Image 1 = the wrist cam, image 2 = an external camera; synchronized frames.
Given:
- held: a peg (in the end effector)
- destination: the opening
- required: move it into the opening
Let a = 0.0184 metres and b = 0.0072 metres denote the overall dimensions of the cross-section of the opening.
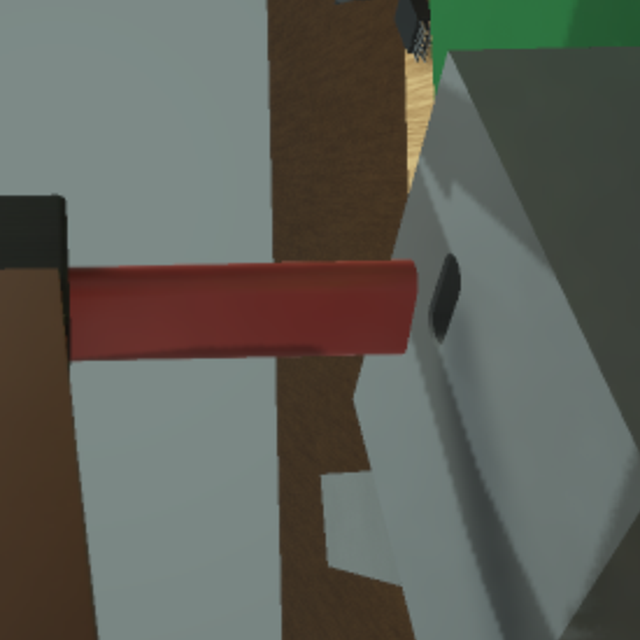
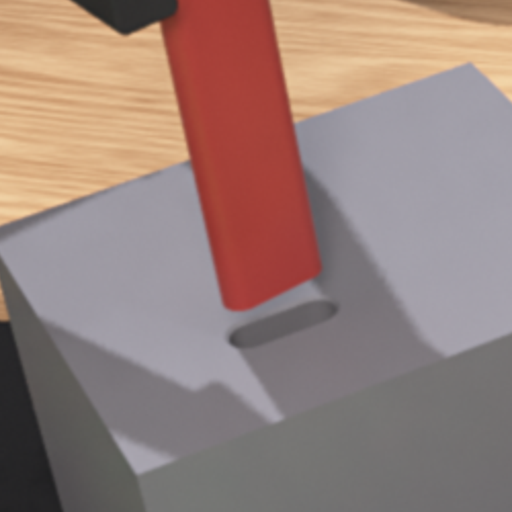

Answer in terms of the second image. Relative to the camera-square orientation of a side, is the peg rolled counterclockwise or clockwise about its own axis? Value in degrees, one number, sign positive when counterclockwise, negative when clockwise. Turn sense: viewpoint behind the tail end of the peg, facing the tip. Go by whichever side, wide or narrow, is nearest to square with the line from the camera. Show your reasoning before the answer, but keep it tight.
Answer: Across its tip, its midline runs from (225, 307) to (318, 261)
Square to the camera, that would run from (217, 295) to (326, 273)
So it's rolled about 26° counterclockwise
Final answer: +26
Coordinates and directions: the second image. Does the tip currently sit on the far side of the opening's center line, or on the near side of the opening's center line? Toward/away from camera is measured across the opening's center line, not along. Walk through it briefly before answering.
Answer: The second image: tip at (272, 284), opening at (282, 321)
The first image: tip at (406, 307), opening at (443, 301)
Let g be the gap along the axis, d the offset away from the second image's camera, and s the offset to the right in the second image
s ≈ -0.3 mm
In the second image it looks 6.2 mm out along the axis: 0.83 g + 0.56 d = 6.2
In the first image it looks 0.9 mm across the axis (down is positive): 0.9 d + 0.44 s = 0.9
Solving: g = 6.7 mm, d = 1.1 mm
Final answer: far side
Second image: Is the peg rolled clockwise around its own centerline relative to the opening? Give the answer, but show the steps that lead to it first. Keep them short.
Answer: Across its tip, its midline runs from (225, 307) to (318, 261)
Matched to the opening, that would run from (221, 303) to (323, 265)
So it's rolled about 11° counterclockwise
Final answer: no
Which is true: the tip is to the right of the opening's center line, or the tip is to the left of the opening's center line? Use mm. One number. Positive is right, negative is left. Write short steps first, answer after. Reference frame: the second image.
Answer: Tip at (272, 284), opening at (282, 321)
Gap along the axis ≈ 6.6 mm
Pushed straight in, it lands at (279, 317)
Its miss has a component of 2.0 px left
Scale that way ≈ 6.17 px/mm
Offset = 2.0 / 6.17 = 0.3 mm
Final answer: -0.3
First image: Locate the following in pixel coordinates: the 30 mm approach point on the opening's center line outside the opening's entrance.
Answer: (265, 305)
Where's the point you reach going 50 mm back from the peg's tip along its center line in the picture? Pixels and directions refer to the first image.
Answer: (108, 314)
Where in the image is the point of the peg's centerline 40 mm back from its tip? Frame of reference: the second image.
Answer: (227, 70)
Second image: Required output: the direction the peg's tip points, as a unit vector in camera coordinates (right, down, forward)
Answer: [0.13, 0.80, 0.58]
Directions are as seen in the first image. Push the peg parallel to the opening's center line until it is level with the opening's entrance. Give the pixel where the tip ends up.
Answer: (445, 306)
